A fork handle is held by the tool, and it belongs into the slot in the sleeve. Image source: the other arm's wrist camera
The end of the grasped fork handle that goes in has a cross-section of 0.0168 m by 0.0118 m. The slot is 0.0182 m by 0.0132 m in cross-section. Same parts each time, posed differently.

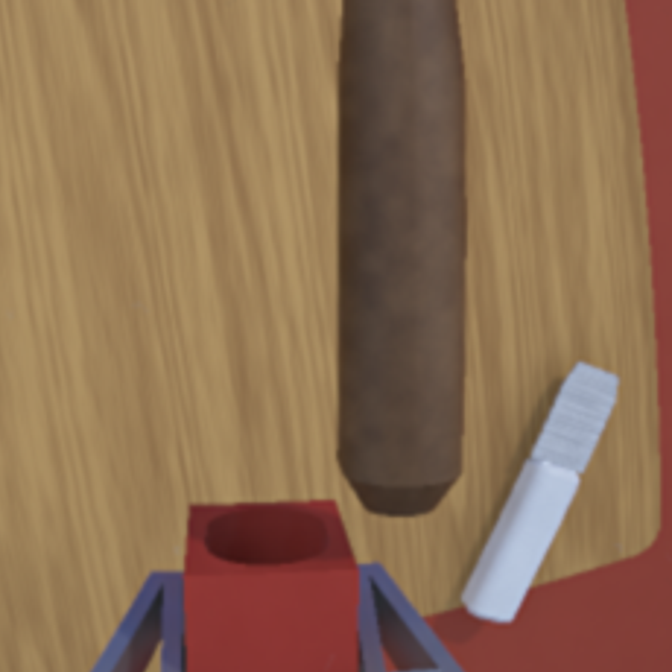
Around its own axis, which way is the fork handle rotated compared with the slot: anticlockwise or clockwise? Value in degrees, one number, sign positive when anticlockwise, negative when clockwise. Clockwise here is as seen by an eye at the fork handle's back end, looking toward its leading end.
-1
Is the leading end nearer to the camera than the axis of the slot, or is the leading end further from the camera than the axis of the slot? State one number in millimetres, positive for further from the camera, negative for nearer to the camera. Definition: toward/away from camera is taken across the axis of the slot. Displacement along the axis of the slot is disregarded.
-7.8
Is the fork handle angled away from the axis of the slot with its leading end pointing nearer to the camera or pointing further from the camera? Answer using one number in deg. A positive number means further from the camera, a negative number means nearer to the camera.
-2
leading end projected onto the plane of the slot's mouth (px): (396, 558)

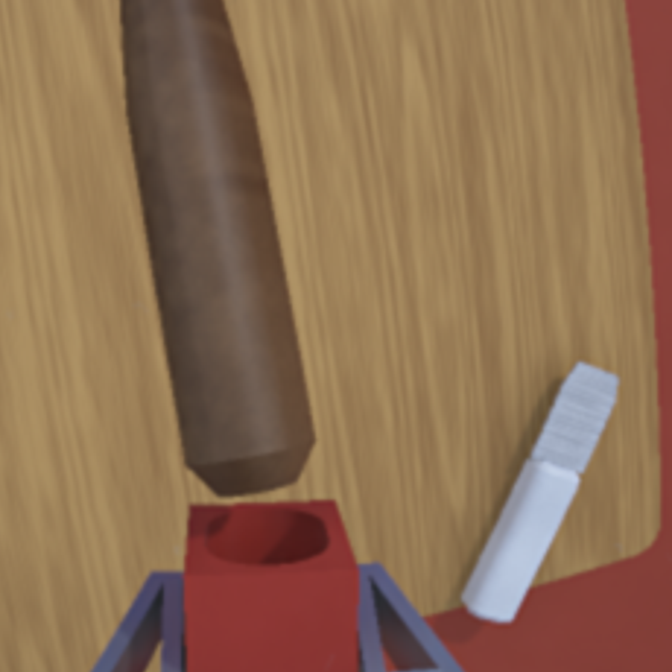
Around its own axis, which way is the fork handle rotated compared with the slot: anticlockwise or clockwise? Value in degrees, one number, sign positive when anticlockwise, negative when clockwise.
-26
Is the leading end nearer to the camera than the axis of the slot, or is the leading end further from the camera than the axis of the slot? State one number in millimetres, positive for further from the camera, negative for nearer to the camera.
-2.1
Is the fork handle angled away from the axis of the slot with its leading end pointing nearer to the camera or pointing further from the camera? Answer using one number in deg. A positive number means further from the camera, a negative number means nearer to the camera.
-13
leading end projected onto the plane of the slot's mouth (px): (259, 541)
